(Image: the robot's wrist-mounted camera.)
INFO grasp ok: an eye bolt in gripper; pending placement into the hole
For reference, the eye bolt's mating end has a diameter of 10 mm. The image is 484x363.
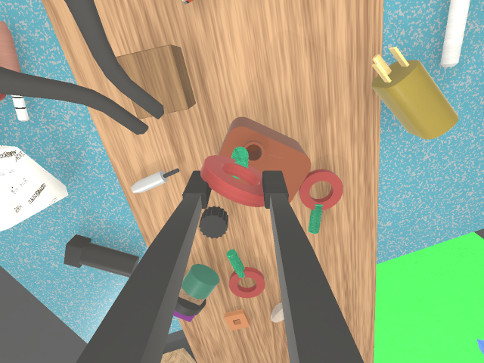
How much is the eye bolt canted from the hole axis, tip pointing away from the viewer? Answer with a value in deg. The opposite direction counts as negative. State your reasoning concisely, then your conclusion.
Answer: If it were straight, the eye bolt would be seen about 18° from end-on
It's seen about 17° from end-on
Its rear end leans 18 - 17 = 1° toward the viewer, so its tip points away from the viewer
Answer: 1

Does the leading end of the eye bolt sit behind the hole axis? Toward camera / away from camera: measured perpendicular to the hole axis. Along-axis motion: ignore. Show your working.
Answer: Tip at (240, 154), hole at (253, 152)
Gap along the axis ≈ 9.2 mm
Pushed straight in, it lands at (240, 149)
Its miss has a component of 3.0 px toward the viewer
Scale that way ≈ 1.47 px/mm
Offset = 3.0 / 1.47 = 2.0 mm
Answer: no

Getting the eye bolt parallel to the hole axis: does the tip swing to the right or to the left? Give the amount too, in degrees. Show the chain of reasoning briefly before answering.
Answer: Tip at (240, 154)
50 mm back along its center line: (237, 186)
If it were straight, that would be at (237, 188)
The difference has a component of 0.6 px to the right
At about 2.25 px/mm, that's 0.6 / 2.25 = 0.3 mm
Its rear end leans asin(0.3 / 50) = 0° that way
Answer: 0°

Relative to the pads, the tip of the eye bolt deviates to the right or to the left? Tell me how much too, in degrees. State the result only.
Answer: 0°
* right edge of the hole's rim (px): (261, 152)
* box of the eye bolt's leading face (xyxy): [232, 146, 247, 161]
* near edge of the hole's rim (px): (253, 144)
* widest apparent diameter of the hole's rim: 17 px
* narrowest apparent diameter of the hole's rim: 16 px
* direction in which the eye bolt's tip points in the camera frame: [-0.01, -0.40, 0.92]
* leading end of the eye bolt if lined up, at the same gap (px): (253, 157)
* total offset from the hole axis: 8.7 mm
